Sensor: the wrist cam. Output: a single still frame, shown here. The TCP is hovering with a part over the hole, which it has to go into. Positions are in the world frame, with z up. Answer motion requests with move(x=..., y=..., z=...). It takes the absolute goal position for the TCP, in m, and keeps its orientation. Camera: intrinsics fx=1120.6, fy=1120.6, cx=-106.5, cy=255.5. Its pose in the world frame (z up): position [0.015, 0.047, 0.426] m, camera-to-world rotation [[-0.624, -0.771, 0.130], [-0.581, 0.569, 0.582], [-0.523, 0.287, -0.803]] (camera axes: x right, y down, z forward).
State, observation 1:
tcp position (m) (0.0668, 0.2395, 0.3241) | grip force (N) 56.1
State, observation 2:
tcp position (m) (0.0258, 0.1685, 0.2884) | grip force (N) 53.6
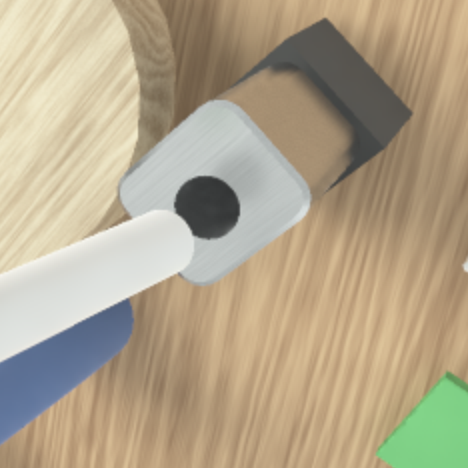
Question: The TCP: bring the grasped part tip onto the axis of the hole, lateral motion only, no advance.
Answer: move(x=0.0256, y=0.1682, z=0.2884)
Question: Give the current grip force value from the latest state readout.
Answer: 53.6 N
